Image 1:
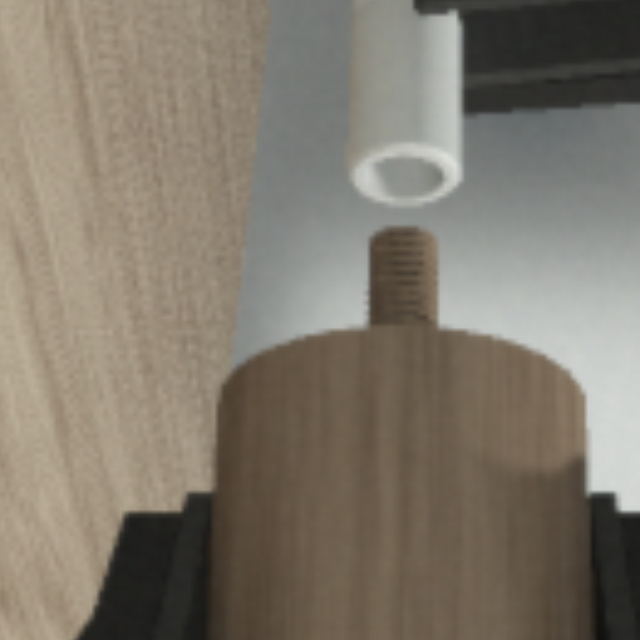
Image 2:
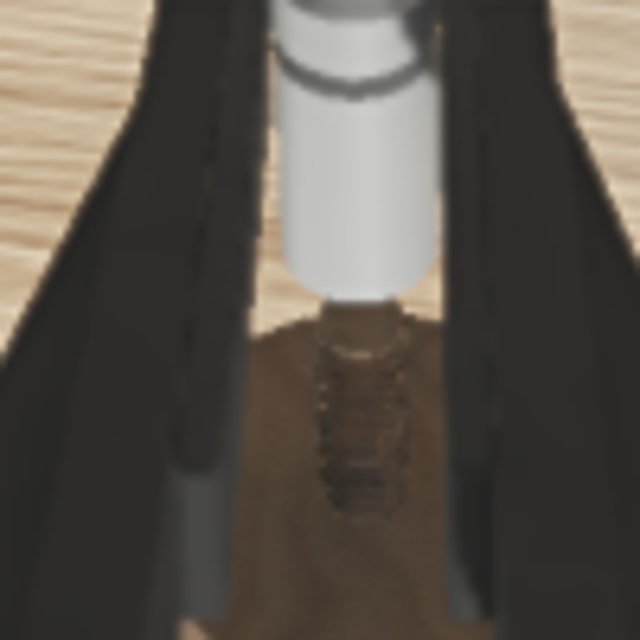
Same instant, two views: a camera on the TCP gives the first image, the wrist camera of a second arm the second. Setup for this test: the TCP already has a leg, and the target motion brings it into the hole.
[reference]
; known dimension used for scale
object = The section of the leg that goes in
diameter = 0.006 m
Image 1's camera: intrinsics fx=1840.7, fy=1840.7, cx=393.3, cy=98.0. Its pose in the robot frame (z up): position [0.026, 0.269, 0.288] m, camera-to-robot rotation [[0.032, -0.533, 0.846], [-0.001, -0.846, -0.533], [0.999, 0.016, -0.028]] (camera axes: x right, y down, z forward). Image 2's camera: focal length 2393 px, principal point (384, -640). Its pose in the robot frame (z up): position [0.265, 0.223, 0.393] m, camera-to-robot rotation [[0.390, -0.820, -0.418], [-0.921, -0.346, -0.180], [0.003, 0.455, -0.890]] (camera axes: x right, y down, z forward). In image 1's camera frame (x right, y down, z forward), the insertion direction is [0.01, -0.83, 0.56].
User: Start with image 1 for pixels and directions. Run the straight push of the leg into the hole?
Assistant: Yes. It's lined up and straight, so push it straight in.
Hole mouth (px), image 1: (404, 177)
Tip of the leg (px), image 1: (403, 241)
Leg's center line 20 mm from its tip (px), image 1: (401, 464)
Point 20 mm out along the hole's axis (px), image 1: (402, 389)
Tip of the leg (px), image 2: (360, 317)
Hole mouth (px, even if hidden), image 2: (359, 244)
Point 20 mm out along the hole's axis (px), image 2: (363, 466)
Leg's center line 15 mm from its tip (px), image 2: (363, 480)
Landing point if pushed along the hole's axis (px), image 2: (359, 244)
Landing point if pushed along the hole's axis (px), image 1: (404, 177)
